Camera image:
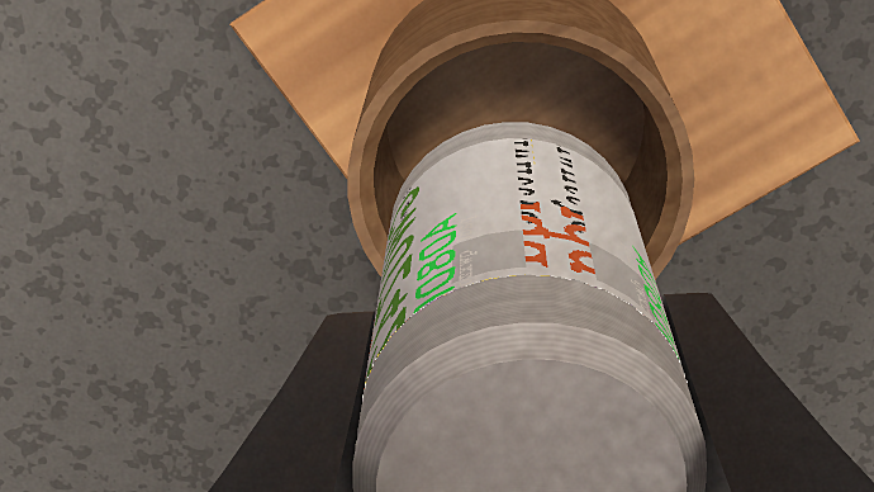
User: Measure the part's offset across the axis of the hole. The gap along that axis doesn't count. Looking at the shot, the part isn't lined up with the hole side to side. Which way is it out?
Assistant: Left

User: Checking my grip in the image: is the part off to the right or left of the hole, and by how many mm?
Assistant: Left, 1.5 mm

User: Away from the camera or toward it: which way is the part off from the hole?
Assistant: away

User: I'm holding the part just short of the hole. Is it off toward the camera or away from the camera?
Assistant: It's off away from the camera.
